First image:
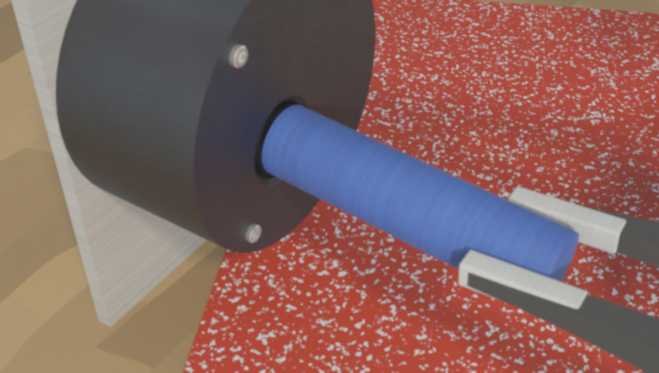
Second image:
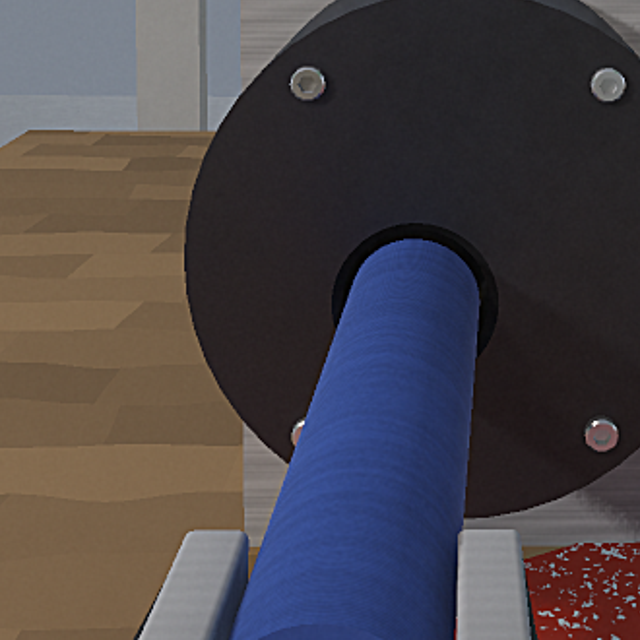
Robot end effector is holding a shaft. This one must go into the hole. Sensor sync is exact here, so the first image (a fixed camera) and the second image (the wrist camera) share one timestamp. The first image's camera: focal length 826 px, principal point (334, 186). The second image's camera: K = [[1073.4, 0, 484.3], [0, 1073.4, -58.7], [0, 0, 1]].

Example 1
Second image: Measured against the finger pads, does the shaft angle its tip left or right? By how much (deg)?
Right, 3 degrees

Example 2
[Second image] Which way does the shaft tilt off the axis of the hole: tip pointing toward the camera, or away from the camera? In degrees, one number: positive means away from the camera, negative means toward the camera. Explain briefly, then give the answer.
If it were straight, the shaft would be seen about 23° from end-on
It's seen about 26° from end-on
Its back end leans 26 - 23 = 3° away from the camera, so its tip points toward the camera
Answer: -3

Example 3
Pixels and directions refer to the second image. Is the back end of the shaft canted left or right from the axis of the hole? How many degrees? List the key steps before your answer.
Tip at (415, 301)
50 mm back along its center line: (383, 451)
If it were straight, that would be at (401, 439)
The difference has a component of 16.3 px left
At about 6.75 px/mm, that's 16.3 / 6.75 = 2.4 mm
Its back end leans asin(2.4 / 50) = 3° that way, so its tip points right
Answer: Left, 3 degrees
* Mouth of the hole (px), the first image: (283, 141)
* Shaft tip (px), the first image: (285, 139)
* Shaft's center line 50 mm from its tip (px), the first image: (411, 200)
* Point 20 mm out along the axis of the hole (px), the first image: (333, 161)
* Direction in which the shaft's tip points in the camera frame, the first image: [-0.81, -0.40, 0.42]
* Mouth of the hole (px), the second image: (415, 304)
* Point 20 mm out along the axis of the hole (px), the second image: (410, 351)
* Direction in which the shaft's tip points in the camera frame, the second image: [0.03, -0.11, 0.99]
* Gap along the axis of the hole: 1.0 mm
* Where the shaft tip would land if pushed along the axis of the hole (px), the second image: (415, 299)
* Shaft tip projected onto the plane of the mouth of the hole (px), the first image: (283, 138)
